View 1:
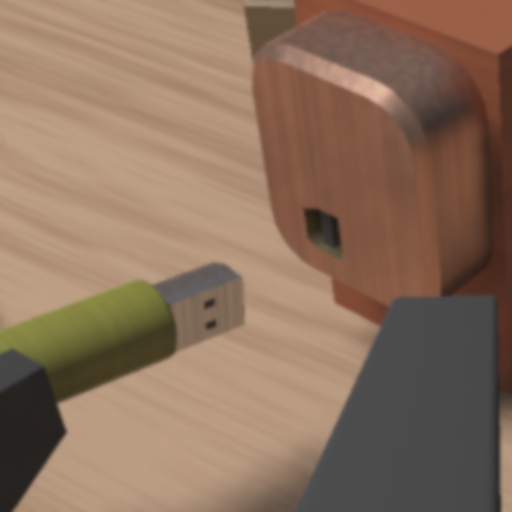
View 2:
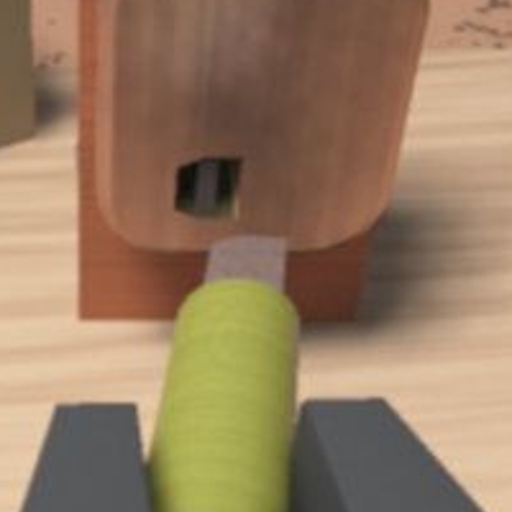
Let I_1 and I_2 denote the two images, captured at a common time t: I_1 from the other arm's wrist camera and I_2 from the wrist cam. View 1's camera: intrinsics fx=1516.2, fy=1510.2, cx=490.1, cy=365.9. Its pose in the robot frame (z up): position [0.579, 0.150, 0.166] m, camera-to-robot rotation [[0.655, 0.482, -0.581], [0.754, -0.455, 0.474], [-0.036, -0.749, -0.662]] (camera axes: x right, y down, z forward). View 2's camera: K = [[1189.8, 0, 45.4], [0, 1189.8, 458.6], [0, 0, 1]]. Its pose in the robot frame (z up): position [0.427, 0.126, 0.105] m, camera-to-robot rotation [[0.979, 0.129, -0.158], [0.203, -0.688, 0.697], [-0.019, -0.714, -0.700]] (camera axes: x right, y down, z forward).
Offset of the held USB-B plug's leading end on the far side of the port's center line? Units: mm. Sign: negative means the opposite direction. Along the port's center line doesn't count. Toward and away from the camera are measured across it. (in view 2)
-2.8
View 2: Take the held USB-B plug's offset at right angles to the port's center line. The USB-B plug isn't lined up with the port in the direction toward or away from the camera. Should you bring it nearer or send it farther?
Farther
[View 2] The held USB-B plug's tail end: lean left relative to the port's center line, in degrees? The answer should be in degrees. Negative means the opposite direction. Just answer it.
8
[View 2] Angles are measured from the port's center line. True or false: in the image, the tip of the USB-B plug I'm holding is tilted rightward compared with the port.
True
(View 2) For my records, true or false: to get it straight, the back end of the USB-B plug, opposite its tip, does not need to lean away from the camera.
False
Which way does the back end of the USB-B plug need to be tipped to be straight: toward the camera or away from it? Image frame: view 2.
The back end needs to be tipped away from the camera.
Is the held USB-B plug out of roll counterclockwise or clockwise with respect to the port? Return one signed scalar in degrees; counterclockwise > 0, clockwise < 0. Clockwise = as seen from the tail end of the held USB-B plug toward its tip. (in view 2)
0
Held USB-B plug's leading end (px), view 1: [230, 289]
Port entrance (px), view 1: [323, 231]
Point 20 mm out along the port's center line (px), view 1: [226, 298]
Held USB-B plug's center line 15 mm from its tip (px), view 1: [136, 325]
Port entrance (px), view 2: [207, 189]
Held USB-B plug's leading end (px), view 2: [245, 270]
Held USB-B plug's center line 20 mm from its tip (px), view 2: [231, 374]
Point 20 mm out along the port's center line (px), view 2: [219, 291]
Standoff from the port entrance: 20.8 mm
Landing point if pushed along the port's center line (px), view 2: [229, 163]
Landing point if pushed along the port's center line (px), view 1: [331, 219]
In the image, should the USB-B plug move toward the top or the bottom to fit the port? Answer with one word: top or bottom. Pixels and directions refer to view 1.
bottom
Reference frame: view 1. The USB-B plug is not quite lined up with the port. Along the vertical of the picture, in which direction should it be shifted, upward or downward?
Downward
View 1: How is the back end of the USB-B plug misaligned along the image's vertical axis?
Tilted up
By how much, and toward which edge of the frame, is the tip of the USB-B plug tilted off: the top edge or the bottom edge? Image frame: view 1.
12° toward the bottom edge
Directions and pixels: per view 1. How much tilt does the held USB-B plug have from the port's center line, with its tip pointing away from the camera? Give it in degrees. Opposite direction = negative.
-1
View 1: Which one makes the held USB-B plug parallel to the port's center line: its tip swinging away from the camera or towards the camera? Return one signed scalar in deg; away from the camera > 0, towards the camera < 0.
1
